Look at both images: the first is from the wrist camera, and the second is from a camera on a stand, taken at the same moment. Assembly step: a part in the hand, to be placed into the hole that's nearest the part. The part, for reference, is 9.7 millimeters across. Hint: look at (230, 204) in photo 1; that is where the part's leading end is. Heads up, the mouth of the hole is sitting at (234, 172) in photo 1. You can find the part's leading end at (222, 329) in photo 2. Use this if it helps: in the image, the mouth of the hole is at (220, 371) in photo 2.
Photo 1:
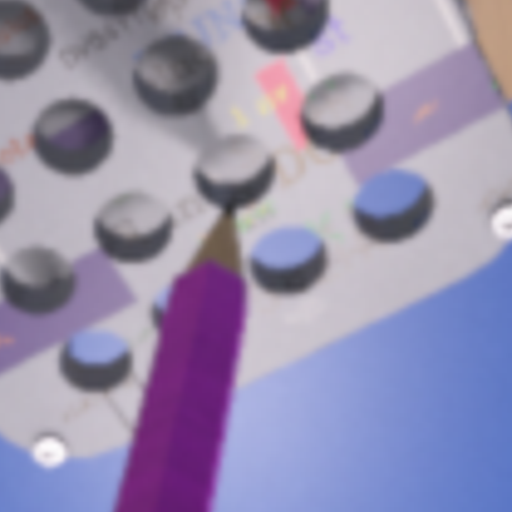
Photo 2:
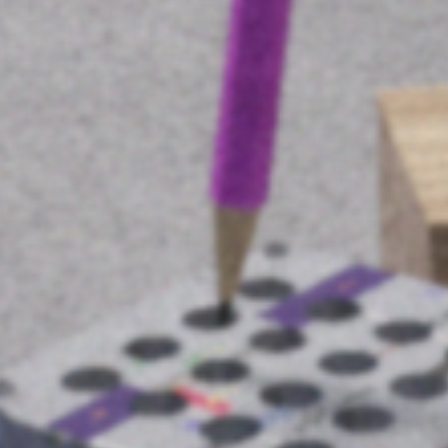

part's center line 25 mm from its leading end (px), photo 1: (206, 314)
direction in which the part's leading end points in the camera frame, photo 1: [0.21, -0.64, 0.74]
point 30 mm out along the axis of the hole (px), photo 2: (213, 194)
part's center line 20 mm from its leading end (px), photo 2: (236, 210)
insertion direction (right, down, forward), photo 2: [0.03, 0.95, 0.30]
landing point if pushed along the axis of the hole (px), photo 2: (223, 368)
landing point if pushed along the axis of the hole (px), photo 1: (227, 178)

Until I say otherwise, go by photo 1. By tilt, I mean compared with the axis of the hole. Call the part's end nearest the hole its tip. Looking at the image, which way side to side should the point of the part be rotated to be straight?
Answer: Left

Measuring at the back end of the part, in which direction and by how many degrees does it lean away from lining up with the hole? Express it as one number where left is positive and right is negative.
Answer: +9°

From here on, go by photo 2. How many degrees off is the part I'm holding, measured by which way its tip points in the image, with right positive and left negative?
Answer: -8°

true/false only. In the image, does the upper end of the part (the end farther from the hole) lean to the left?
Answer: false
